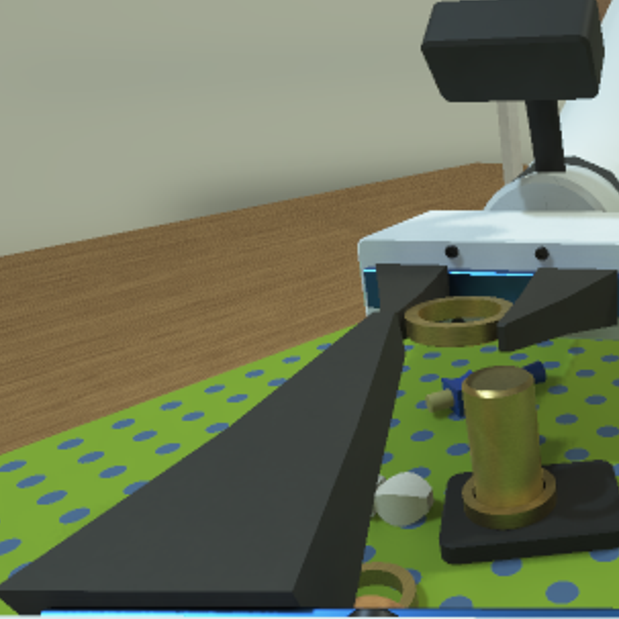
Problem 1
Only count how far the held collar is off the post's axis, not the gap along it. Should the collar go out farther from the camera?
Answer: Yes

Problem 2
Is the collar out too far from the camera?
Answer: No

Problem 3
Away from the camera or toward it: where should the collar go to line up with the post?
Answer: Away from it

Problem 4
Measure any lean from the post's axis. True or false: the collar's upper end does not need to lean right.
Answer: true

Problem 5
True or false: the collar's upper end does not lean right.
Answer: false

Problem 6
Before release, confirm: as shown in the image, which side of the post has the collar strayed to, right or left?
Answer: Left

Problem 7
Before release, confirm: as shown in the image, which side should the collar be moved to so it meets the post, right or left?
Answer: Right
